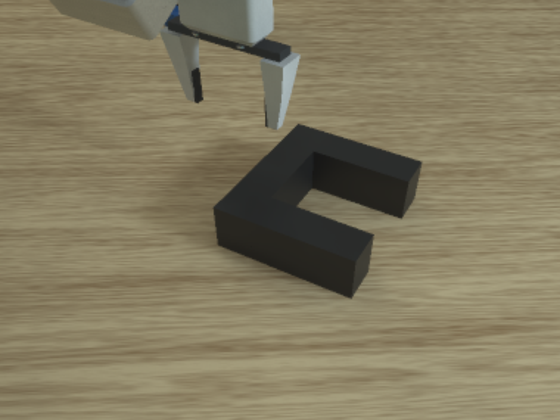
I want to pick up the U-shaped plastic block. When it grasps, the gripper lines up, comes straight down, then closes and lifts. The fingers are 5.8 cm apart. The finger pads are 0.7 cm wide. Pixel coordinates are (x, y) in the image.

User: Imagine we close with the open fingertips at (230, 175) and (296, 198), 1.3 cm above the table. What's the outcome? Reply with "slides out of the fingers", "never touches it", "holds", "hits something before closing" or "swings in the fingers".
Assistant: holds
